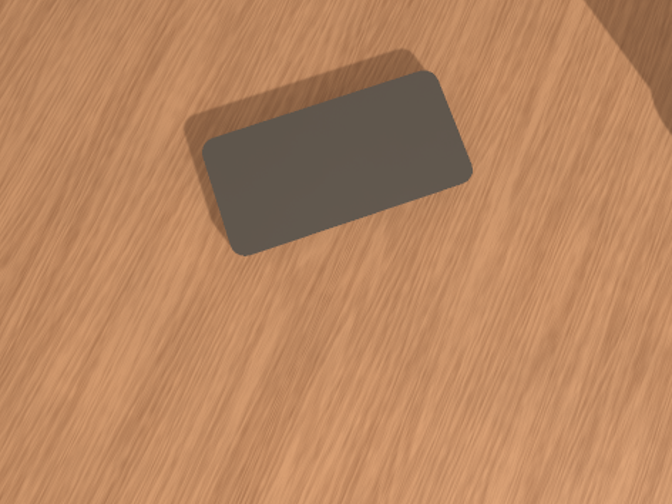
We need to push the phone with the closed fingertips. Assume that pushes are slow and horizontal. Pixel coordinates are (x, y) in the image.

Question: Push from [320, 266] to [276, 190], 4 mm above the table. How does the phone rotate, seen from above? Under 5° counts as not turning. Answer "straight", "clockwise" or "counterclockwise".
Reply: clockwise
